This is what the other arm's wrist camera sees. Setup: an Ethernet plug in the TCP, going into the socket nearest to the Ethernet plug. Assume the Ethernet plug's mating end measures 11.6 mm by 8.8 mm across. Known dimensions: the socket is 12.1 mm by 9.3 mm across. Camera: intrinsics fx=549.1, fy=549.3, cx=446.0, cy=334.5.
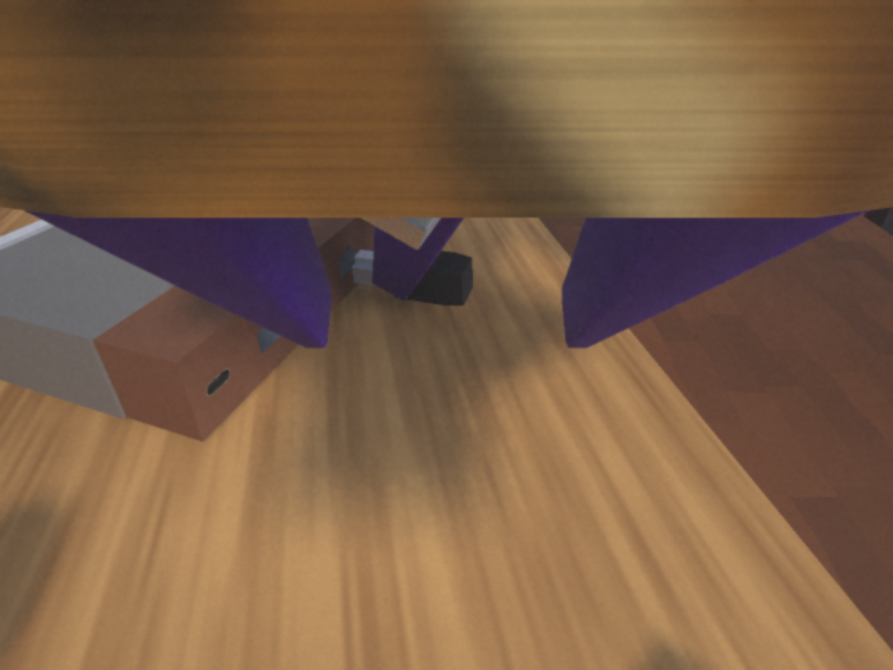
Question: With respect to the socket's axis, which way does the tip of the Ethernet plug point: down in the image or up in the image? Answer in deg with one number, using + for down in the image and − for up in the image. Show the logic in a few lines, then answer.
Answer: Tip at [359, 266]
30 mm back along its center line: [437, 277]
If it were straight, that would be at [437, 281]
The difference has a component of 4.3 px up in the image
At about 2.9 px/mm, that's 4.3 / 2.9 = 1.5 mm
Its back end leans asin(1.5 / 30) = 3° that way, so its tip points down in the image
Final answer: 3

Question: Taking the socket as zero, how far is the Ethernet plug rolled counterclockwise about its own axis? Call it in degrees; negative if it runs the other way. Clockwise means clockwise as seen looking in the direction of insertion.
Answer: 6

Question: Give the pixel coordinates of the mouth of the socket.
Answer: [347, 262]

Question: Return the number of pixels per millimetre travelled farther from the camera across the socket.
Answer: 1.3

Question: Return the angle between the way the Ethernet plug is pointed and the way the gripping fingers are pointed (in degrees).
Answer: 64°

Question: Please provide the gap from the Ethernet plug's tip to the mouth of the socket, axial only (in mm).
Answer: 5.0 mm

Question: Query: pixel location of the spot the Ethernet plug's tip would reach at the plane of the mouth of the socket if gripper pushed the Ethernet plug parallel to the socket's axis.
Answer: [347, 263]
